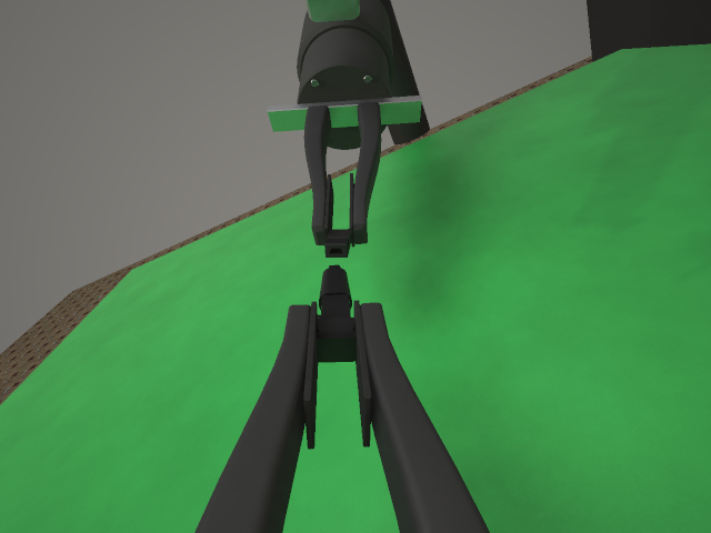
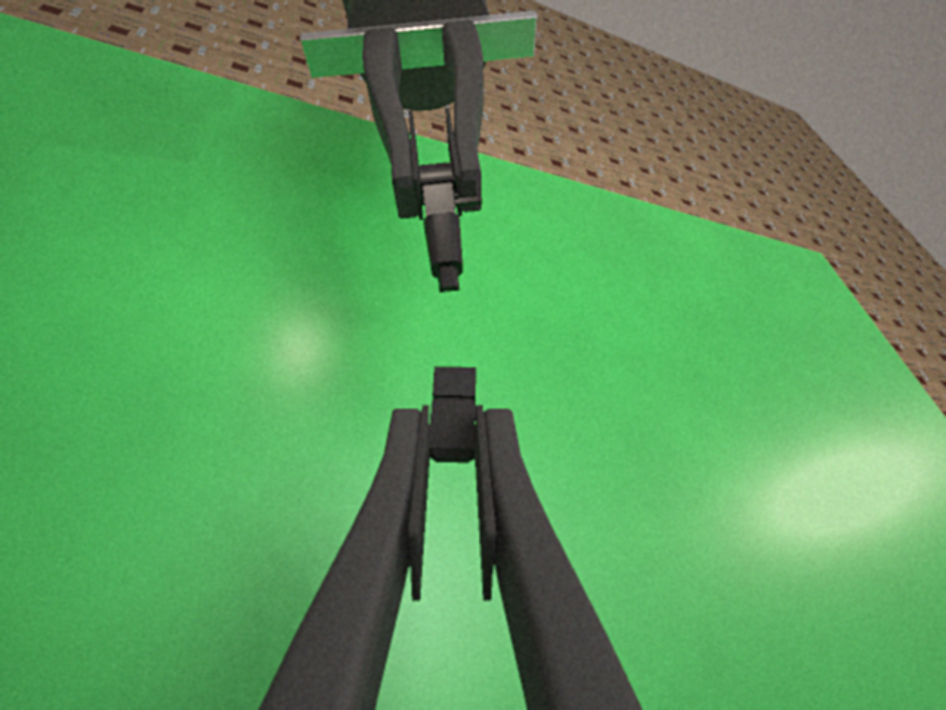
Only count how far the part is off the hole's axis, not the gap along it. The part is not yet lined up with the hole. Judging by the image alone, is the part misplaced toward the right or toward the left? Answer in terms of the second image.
Toward the left
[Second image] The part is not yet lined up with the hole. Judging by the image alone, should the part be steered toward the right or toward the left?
Toward the right
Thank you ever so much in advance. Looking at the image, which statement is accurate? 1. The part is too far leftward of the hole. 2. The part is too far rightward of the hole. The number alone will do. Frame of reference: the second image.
1
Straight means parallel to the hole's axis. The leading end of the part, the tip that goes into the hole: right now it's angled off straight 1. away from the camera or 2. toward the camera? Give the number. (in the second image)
2
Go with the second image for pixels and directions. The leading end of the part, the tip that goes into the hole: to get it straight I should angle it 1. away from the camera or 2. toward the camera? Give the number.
1
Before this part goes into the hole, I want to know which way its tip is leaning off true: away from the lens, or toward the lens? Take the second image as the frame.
Toward the lens
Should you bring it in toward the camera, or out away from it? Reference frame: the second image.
Out away from it
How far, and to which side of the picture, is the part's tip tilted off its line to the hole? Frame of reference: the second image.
7° to the right
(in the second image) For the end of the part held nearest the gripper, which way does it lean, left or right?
left
